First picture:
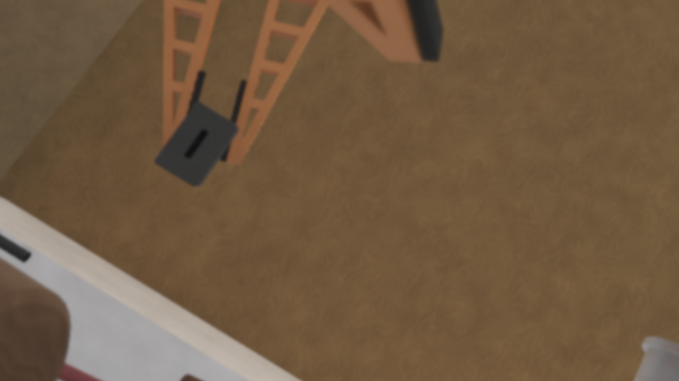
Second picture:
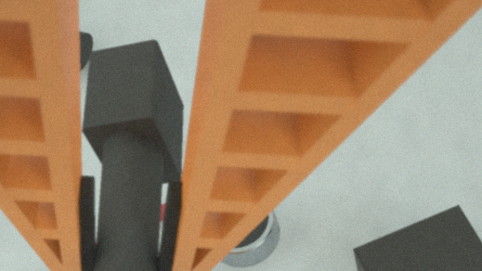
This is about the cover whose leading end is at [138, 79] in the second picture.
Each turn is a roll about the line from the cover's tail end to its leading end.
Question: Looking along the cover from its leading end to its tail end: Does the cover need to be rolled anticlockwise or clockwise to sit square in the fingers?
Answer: Anticlockwise

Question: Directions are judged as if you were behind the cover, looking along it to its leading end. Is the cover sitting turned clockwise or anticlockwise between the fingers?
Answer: Anticlockwise

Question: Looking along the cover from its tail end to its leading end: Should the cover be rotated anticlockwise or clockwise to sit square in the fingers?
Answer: Clockwise
